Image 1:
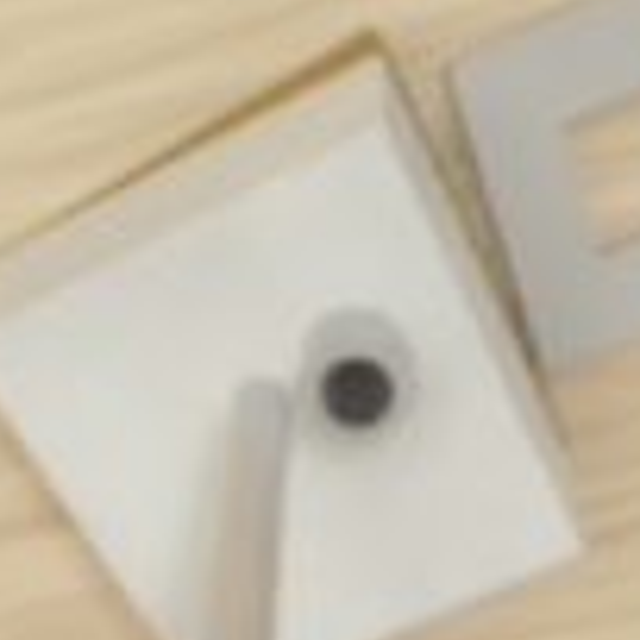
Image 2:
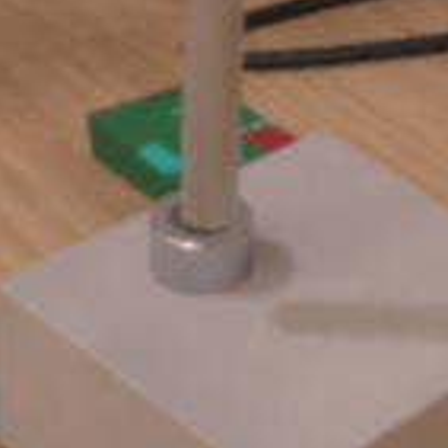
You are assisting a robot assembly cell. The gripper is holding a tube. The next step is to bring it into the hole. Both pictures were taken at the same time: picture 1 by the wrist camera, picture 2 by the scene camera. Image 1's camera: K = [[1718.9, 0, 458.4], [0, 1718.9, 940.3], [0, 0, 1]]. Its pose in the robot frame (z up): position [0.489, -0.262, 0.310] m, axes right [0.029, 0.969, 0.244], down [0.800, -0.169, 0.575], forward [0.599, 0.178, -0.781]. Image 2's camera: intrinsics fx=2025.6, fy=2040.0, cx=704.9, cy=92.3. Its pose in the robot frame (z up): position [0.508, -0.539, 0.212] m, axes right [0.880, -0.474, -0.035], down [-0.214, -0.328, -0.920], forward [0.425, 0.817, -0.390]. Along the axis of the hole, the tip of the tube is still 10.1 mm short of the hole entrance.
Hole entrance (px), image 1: (356, 393)
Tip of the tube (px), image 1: (261, 406)
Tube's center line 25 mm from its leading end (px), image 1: (253, 489)
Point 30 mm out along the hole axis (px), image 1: (356, 488)
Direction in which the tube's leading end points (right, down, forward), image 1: [-0.04, -0.67, 0.74]
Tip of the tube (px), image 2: (208, 213)
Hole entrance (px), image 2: (202, 215)
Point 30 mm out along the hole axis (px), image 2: (205, 67)
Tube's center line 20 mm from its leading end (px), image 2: (211, 111)
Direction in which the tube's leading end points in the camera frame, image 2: [-0.15, 0.85, 0.51]
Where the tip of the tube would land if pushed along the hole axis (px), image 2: (207, 263)
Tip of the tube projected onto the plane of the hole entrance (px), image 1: (264, 376)

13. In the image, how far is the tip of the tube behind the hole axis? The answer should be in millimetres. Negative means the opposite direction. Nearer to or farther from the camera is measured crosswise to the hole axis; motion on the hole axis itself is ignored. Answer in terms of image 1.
-1

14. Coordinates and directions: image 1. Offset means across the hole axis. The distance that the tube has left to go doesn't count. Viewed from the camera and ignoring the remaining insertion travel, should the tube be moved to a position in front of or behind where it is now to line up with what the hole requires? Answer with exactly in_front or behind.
behind

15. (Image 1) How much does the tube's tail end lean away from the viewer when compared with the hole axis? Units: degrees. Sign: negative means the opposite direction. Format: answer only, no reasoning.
0

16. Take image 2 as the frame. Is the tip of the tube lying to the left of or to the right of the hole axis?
Right
